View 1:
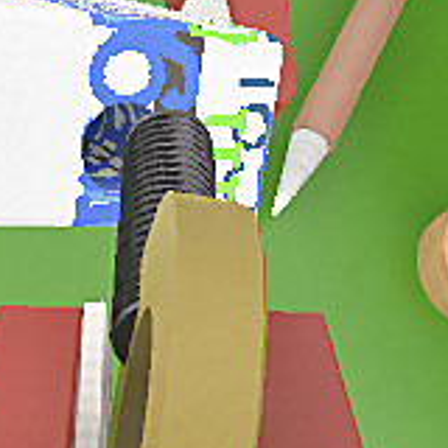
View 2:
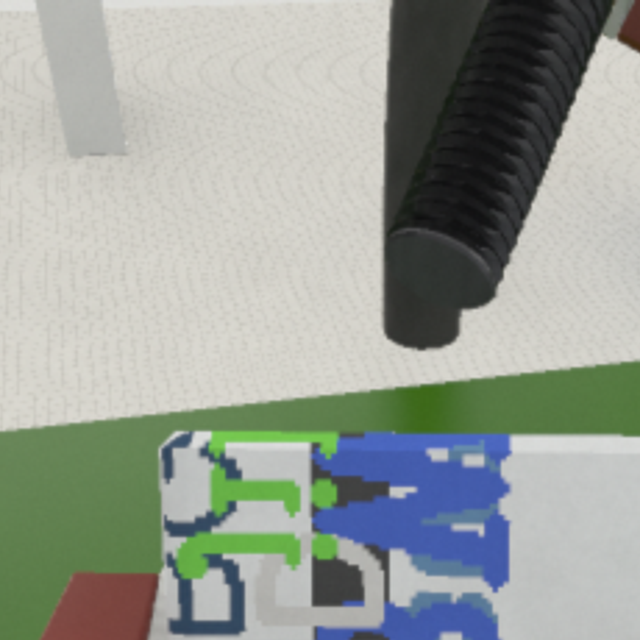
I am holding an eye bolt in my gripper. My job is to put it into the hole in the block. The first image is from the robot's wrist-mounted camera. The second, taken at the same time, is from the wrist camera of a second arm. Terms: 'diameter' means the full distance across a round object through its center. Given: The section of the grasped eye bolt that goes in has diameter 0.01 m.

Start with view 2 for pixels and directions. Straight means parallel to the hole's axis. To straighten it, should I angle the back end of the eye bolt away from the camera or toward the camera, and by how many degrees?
Toward the camera, 22 degrees
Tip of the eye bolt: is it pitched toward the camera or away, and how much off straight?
Toward, 22°
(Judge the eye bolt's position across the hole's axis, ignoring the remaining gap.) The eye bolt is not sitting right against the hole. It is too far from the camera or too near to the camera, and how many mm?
Too near to the camera, by 2.7 mm.
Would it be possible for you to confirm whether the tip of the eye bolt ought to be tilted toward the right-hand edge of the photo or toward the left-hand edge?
It ought to be tilted toward the right-hand edge.
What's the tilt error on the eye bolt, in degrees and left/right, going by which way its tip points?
20° left
